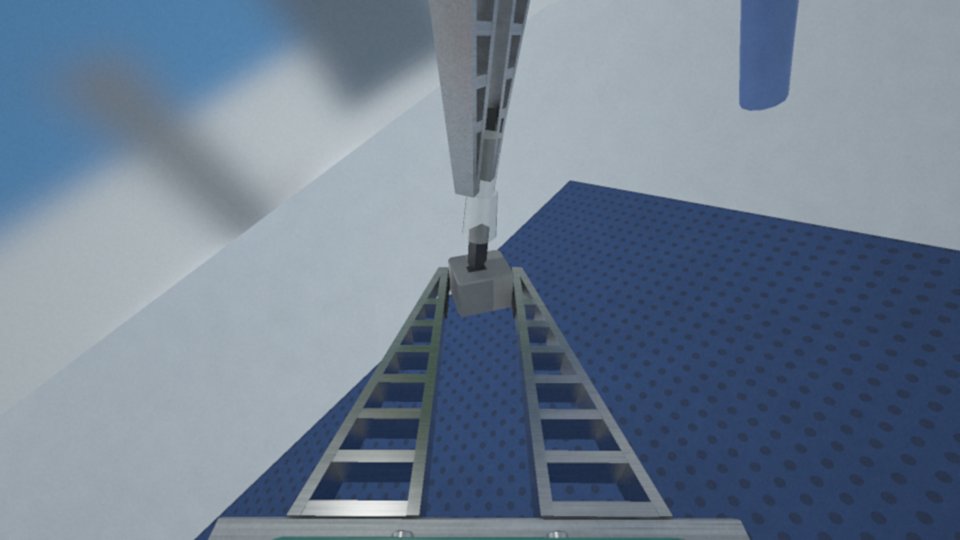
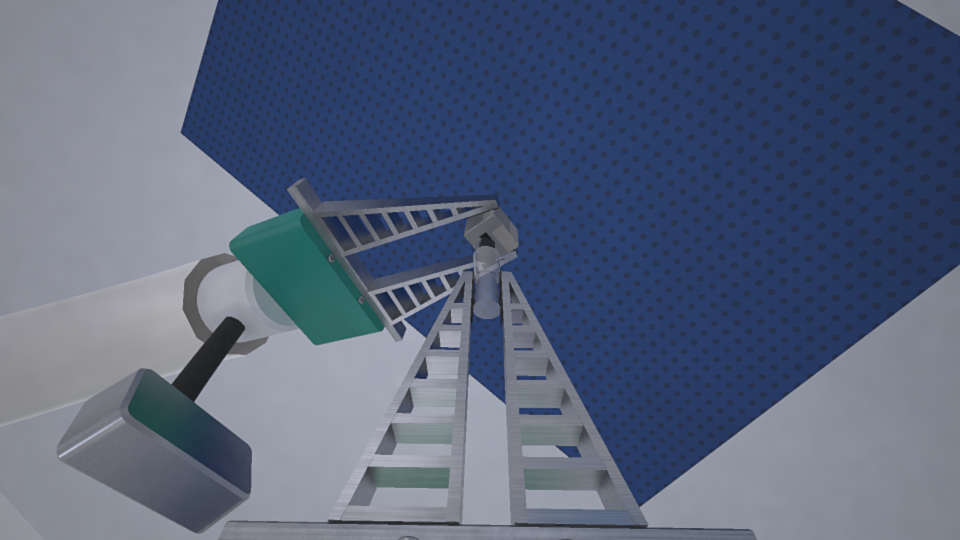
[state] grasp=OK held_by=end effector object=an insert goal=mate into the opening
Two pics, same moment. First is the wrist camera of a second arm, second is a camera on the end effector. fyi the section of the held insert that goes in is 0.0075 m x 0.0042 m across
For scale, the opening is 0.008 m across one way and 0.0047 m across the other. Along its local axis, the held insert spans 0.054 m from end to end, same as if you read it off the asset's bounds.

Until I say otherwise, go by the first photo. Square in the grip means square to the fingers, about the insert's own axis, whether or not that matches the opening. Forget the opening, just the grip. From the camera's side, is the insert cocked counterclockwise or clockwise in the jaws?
clockwise

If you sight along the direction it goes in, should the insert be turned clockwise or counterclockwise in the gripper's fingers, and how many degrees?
Counterclockwise, 21 degrees

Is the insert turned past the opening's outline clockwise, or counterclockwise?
counterclockwise

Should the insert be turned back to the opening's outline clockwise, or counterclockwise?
clockwise

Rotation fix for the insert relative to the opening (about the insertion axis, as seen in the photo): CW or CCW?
CW

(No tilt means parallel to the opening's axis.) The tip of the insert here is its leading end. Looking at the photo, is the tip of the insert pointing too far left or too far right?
It's pointing too far left.

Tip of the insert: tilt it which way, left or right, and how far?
4° to the right

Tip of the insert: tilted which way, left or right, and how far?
4° to the left
